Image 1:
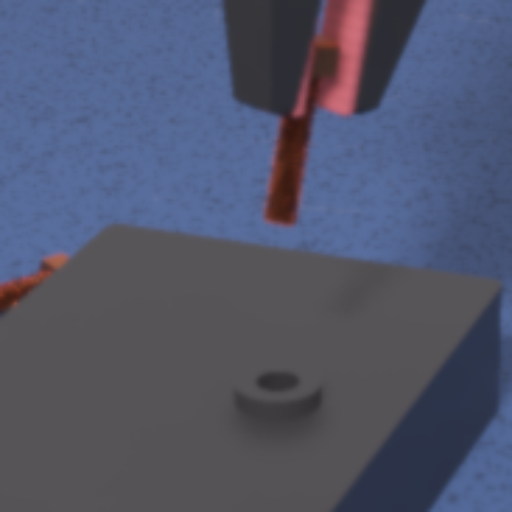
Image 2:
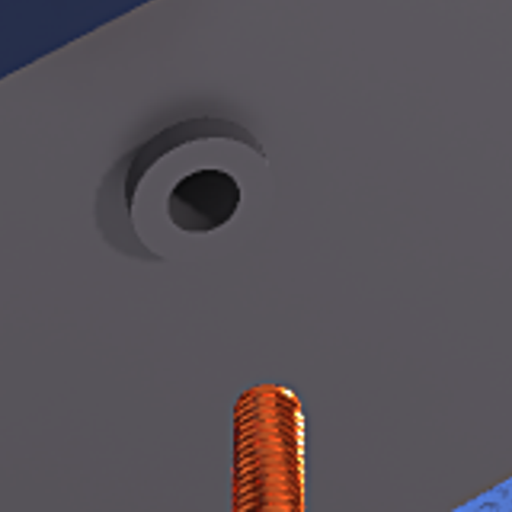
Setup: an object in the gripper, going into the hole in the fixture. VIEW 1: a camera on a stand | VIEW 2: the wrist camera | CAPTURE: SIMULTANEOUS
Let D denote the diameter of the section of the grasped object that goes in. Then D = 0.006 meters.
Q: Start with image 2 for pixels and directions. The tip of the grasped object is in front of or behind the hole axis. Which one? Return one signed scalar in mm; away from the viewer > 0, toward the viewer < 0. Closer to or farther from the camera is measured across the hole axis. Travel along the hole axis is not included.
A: -0.3

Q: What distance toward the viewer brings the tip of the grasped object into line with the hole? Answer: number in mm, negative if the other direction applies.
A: -0.3

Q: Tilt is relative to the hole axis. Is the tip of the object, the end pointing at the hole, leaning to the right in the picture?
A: Yes

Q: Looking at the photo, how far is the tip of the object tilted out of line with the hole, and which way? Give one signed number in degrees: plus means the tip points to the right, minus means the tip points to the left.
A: 14°
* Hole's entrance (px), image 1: [277, 381]
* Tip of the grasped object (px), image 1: [279, 221]
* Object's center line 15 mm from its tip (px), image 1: [294, 132]
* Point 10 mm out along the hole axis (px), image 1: [276, 327]
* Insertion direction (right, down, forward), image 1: [0.01, 0.91, 0.42]
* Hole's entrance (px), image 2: [203, 201]
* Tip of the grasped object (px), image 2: [267, 409]
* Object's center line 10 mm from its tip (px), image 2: [267, 503]
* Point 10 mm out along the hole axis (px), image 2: [226, 265]
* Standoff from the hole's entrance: 28.9 mm
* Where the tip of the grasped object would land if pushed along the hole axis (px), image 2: [194, 201]
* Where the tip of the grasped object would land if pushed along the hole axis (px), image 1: [282, 379]
